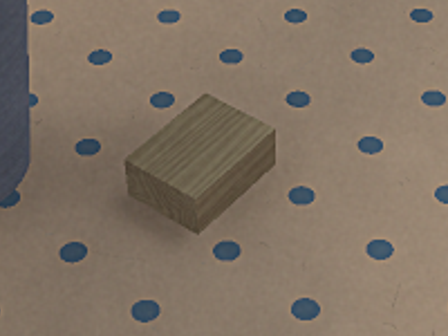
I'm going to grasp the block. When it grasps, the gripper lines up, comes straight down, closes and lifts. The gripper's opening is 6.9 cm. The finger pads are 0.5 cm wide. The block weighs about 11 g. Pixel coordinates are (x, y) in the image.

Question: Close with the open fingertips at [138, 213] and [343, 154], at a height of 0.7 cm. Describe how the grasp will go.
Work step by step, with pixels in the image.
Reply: Way in: clear.
The fingers overlap it by 0.9 cm from their tips.
They meet a corner or a slope.
That's too steep for friction to hold.
Answer: It slips out as the fingers close.
